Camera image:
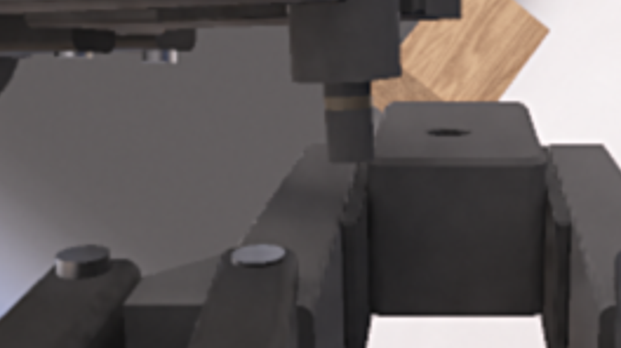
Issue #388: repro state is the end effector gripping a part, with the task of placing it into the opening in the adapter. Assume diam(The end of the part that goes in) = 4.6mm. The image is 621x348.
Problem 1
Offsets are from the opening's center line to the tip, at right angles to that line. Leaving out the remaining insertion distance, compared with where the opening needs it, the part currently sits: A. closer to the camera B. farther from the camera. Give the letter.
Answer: A
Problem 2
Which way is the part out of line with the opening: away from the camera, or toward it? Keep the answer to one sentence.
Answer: It is out of line toward the camera.
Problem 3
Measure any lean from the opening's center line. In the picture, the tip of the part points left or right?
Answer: right
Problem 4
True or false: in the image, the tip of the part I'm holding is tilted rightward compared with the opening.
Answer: True
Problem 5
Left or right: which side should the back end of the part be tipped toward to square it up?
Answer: Right
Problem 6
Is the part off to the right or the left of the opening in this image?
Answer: The left
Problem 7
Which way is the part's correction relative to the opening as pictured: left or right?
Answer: Right
